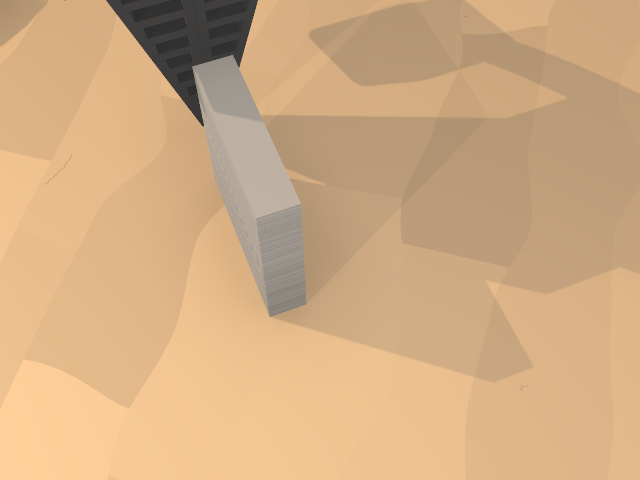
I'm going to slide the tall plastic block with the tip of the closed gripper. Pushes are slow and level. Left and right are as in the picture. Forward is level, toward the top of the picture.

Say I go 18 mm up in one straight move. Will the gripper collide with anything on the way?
No.
